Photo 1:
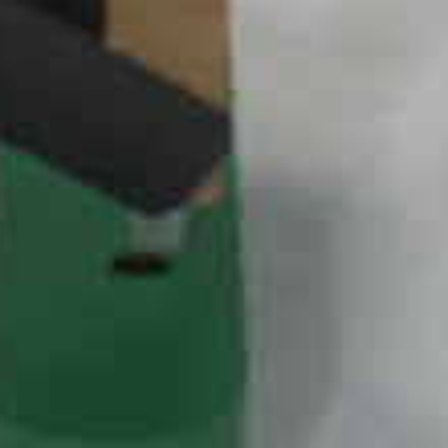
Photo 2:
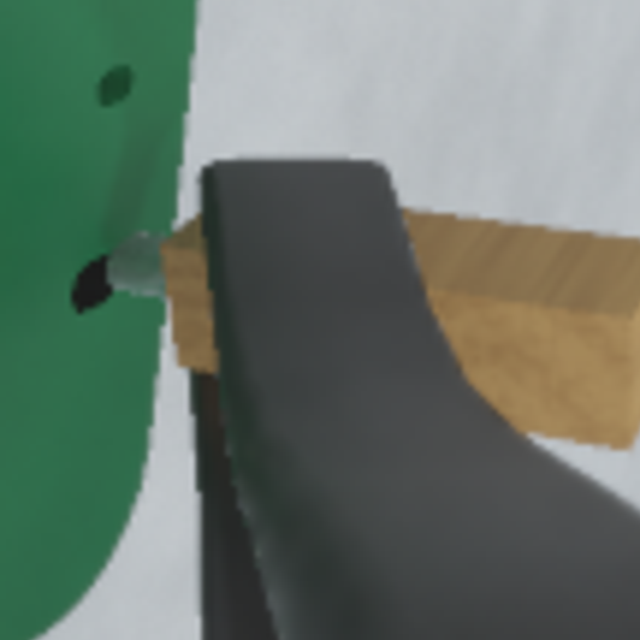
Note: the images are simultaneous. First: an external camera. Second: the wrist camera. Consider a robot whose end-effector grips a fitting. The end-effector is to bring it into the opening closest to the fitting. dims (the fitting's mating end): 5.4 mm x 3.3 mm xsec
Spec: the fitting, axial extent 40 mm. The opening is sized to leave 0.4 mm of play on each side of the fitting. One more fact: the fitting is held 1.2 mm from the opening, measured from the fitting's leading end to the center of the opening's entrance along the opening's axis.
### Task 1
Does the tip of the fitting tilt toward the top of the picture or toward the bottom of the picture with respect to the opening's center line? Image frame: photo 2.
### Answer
Down
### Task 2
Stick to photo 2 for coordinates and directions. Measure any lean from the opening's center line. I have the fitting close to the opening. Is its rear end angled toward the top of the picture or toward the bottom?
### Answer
Top
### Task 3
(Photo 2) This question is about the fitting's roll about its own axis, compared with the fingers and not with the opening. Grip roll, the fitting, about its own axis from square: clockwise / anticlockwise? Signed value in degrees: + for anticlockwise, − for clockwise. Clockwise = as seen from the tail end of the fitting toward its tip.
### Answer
0
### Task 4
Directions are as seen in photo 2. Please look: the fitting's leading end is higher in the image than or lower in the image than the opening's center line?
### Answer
Higher
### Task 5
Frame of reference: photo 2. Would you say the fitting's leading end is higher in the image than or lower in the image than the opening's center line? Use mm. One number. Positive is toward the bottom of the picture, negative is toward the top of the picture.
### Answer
-2.3
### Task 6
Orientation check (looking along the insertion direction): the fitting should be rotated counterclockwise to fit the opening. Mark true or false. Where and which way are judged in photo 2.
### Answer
False
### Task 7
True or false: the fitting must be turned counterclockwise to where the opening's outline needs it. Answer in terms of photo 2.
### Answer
False
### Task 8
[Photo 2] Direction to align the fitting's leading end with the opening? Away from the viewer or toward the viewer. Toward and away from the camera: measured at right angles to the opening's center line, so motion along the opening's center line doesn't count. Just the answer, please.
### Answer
Toward
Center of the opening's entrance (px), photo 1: (139, 265)
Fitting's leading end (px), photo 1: (156, 245)
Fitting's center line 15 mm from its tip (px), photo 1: (163, 104)
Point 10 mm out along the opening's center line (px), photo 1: (140, 178)
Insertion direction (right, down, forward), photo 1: [0.00, 0.84, 0.54]
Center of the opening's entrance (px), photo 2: (96, 283)
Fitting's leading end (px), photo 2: (125, 259)
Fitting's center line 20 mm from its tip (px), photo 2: (375, 303)
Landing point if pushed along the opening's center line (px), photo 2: (112, 254)
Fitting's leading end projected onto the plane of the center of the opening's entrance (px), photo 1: (156, 256)
